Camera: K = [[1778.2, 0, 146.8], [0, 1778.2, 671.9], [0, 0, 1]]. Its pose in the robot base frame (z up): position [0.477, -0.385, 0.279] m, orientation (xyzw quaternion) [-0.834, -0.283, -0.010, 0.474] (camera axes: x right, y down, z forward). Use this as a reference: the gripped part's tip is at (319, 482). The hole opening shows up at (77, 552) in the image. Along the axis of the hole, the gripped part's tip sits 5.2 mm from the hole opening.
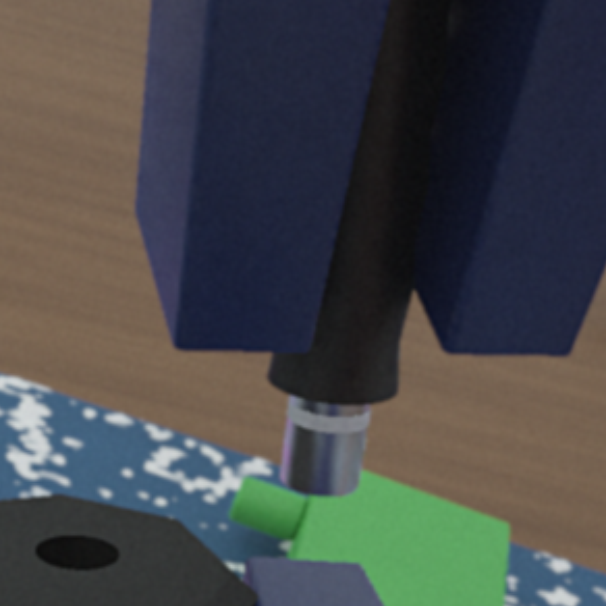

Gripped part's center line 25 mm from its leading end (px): (362, 151)
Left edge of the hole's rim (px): (35, 548)
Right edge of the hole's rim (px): (119, 556)
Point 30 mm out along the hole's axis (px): (99, 148)
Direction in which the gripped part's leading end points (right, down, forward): [-0.07, 0.88, 0.47]
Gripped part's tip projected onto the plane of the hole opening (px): (312, 544)
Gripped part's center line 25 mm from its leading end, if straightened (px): (360, 151)
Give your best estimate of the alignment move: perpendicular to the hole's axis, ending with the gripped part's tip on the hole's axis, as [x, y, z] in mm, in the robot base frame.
[-13.7, -12.2, -3.5]
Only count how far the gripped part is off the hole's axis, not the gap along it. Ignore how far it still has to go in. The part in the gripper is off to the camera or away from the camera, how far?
Away from the camera, 5.3 mm.
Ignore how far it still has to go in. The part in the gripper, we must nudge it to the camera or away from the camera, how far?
To the camera, 5.3 mm.
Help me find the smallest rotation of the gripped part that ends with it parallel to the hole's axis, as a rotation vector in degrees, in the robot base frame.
[0, 0, 0]
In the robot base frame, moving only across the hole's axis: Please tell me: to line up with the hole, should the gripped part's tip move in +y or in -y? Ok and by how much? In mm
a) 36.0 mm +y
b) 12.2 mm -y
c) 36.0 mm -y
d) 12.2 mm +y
b
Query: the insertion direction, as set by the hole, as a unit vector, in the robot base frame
[0.25, 0.00, -0.97]
